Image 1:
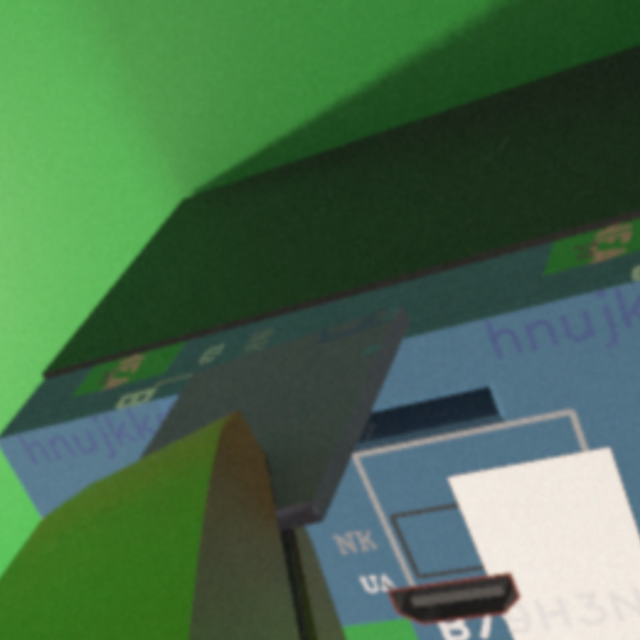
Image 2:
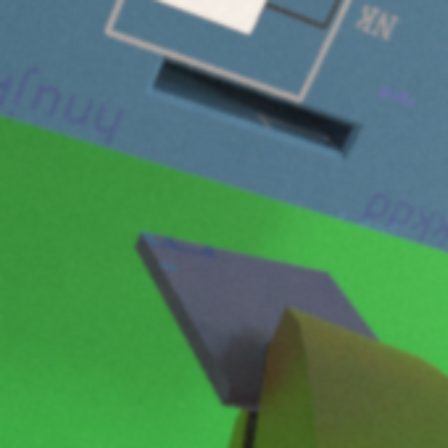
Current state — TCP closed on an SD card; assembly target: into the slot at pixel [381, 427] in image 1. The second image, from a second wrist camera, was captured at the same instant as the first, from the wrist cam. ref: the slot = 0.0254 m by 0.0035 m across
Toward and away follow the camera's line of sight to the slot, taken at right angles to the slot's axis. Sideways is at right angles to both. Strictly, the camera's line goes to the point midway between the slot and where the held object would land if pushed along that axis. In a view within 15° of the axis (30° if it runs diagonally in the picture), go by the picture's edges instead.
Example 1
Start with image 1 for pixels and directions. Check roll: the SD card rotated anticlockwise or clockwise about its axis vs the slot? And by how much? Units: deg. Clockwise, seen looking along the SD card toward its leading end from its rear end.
Anticlockwise, 3°

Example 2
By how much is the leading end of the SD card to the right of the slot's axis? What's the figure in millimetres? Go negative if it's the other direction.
-11.5

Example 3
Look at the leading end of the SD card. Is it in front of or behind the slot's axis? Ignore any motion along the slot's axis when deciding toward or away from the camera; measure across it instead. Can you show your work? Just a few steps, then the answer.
Image 1: leading end at [297, 348], slot at [381, 427]
Image 2: leading end at [233, 259], slot at [258, 110]
Let g be the gap along the axis, d the offset away from image 1's camera, and s the offset to the right in image 1
s ≈ -11.5 mm
In image 1 it looks -3.9 mm out along the axis: 0.59 g + 0.81 d + 0.05 s = -3.9
In image 2 it looks -12.8 mm across the axis (right is positive): 0.96 d + 0.29 s = -12.8
Solving: g = 7.9 mm, d = -9.9 mm
Answer: In front

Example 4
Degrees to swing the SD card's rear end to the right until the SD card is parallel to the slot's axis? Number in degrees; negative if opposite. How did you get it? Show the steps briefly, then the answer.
Leading end at [297, 348]
10 mm back along its center line: [268, 402]
If it were straight, that would be at [266, 401]
The difference has a component of 1.4 px to the right
At about 10.6 px/mm, that's 1.4 / 10.6 = 0.1 mm
Its rear end leans asin(0.1 / 10) = 1° that way, so its leading end points to the left
Answer: -1
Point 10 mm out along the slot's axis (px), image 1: [357, 480]
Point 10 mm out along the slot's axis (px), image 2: [288, 147]
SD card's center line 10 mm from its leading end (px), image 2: [262, 302]
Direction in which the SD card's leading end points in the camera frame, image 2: [-0.36, -0.53, 0.77]
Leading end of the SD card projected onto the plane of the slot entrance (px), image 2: [212, 226]
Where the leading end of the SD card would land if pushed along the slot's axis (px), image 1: [319, 309]

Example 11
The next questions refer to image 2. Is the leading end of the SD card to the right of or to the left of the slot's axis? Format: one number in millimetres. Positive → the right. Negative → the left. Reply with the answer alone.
-12.2

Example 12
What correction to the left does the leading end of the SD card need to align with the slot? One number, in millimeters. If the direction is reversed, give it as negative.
-12.2
